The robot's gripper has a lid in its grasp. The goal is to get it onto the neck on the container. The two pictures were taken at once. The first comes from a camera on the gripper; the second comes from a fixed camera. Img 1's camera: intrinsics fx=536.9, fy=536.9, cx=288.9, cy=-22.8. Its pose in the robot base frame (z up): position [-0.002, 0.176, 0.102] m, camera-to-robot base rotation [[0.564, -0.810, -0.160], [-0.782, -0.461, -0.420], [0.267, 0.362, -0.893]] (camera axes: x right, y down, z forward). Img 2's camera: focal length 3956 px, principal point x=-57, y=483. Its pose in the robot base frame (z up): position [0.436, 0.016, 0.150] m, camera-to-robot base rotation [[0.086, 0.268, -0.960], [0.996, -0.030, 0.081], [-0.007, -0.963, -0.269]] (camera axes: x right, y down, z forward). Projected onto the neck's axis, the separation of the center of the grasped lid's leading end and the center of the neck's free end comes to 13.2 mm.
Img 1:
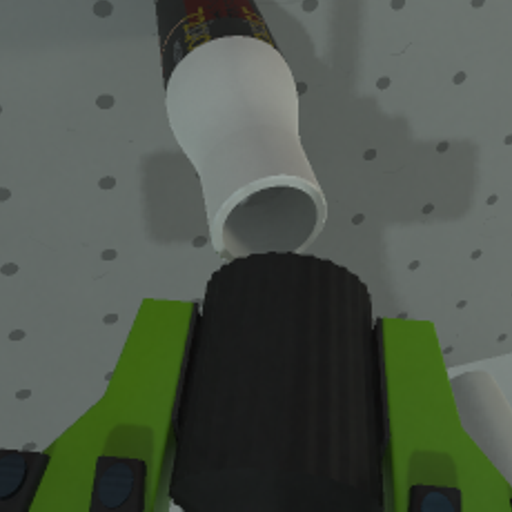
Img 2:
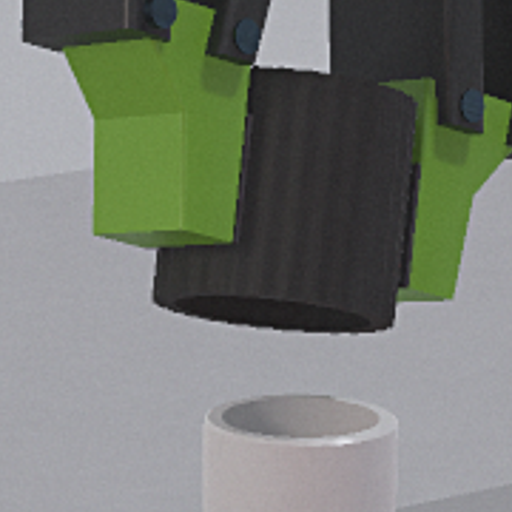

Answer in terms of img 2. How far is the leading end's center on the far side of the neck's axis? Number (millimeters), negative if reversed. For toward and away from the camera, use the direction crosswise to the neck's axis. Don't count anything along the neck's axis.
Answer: 3.6
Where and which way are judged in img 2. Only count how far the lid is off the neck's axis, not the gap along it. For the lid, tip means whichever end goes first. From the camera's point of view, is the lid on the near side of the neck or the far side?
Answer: The far side.
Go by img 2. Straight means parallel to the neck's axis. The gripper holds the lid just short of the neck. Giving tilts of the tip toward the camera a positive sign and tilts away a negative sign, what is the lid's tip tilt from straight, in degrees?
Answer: +21°
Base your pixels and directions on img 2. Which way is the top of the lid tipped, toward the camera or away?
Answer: away
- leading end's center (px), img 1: x=288, y=298
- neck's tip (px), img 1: x=270, y=225
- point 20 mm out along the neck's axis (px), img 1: x=296, y=311
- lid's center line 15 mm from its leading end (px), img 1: x=282, y=388
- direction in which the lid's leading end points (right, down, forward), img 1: [0.06, -0.54, 0.84]
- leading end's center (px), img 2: x=272, y=313
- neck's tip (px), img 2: x=300, y=417
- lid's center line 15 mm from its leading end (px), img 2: x=284, y=202
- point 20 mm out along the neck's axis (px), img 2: x=303, y=269
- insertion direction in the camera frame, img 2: [0.01, 0.96, 0.27]
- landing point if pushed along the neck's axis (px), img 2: x=271, y=410
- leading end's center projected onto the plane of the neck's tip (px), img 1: x=271, y=243
